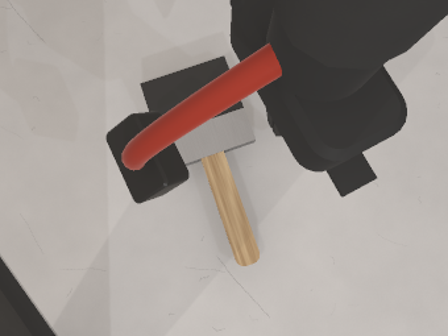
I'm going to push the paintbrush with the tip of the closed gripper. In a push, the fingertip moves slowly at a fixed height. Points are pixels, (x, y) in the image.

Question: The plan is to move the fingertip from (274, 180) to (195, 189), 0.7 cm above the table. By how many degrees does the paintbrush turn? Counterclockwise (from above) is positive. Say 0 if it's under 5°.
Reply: -26

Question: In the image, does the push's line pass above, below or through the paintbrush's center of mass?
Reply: Below it
